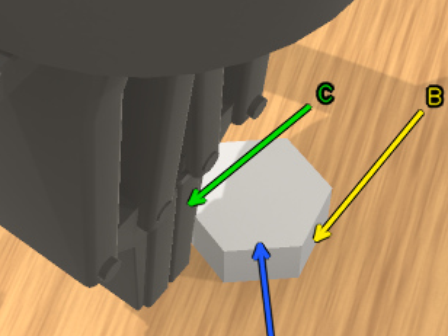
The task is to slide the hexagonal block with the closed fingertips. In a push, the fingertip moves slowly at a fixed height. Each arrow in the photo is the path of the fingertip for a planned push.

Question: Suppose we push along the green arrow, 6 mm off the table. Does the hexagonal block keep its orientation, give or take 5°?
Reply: No.

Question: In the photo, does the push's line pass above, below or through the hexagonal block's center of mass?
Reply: Above it

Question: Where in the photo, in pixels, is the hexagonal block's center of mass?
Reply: (255, 209)

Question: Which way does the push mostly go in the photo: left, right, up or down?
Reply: left
